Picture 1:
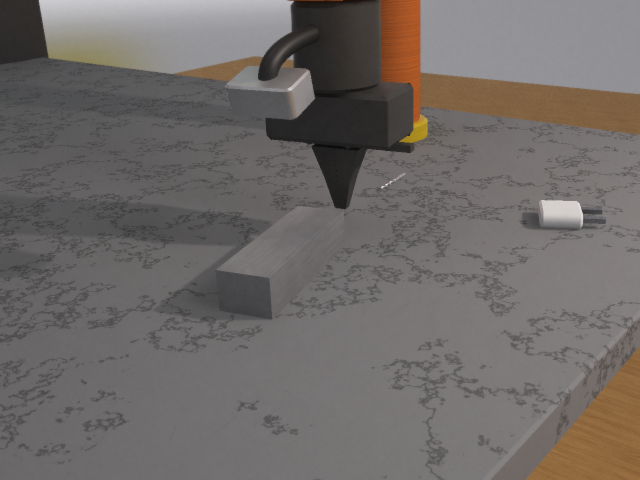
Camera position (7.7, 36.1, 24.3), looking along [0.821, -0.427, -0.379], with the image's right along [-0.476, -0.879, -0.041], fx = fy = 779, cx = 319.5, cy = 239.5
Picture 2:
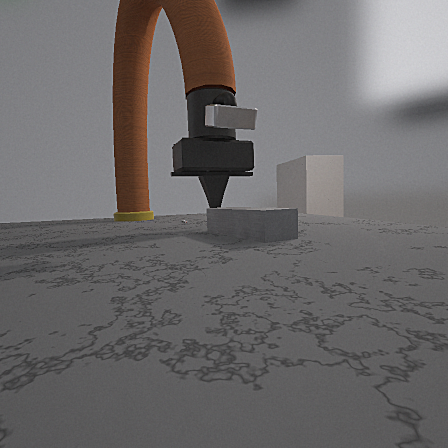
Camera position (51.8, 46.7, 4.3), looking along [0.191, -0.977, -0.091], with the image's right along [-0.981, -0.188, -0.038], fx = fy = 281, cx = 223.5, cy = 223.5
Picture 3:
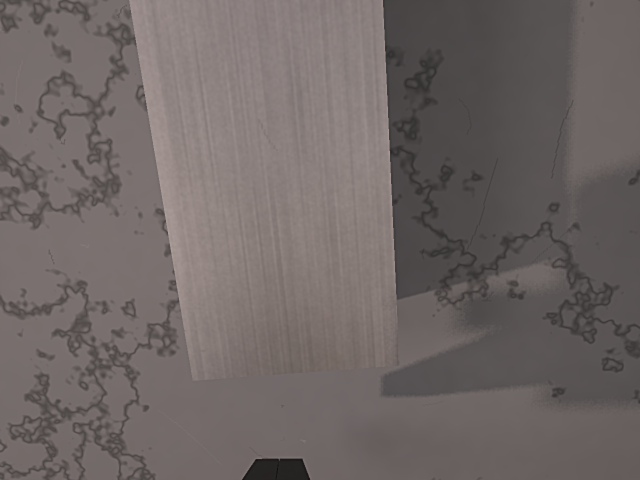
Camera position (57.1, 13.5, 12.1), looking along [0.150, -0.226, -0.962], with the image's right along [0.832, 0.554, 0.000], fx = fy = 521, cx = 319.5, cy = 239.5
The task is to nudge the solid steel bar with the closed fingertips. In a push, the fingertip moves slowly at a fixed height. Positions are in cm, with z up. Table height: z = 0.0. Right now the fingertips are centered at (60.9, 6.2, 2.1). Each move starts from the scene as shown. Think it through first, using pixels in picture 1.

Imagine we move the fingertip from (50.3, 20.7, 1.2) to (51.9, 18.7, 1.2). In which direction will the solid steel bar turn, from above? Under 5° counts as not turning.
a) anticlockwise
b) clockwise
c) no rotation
Center of mass: (286, 257)
Path: (230, 312) to (249, 295)
The line of the push goes through the center of mass.
That leaves almost no lever to turn it.
Answer: c

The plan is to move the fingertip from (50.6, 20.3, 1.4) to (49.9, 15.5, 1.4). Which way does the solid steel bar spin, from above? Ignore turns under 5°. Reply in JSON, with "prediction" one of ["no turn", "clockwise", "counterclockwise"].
Center of mass: (286, 257)
Path: (233, 305) to (304, 291)
Looking along the push, its line passes 5.8 cm right of the center of mass.
Pushing on the right turns it counterclockwise.
Answer: {"prediction": "counterclockwise"}

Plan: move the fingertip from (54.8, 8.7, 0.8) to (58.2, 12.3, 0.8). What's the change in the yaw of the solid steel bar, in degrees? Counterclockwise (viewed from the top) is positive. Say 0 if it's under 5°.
Center of mass: (286, 257)
Path: (355, 253) to (291, 249)
Looking along the push, its line passes 3.1 cm right of the center of mass.
Pushing on the right turns it counterclockwise.
Answer: 30

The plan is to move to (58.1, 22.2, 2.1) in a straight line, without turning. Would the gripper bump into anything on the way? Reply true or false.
Path of the gripper's tip: (341, 207) to (168, 262)
Height above the table: 2.1 cm to 2.1 cm
After 2.8 cm, a finger hits the solid steel bar at (320, 208).
Answer: true

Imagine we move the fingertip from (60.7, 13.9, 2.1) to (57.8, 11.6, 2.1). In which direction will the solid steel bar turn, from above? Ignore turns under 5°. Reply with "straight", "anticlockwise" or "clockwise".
Center of mass: (286, 257)
Path: (258, 228) to (301, 233)
Looking along the push, its line passes 3.3 cm left of the center of mass.
Pushing on the left turns it clockwise.
Answer: clockwise

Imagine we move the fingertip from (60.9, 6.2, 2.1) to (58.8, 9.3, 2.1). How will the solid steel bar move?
Center of mass: (286, 257)
Path: (341, 207) to (321, 222)
The line of the push goes through the center of mass.
That leaves almost no lever to turn it.
Answer: It slides along with almost no turn.
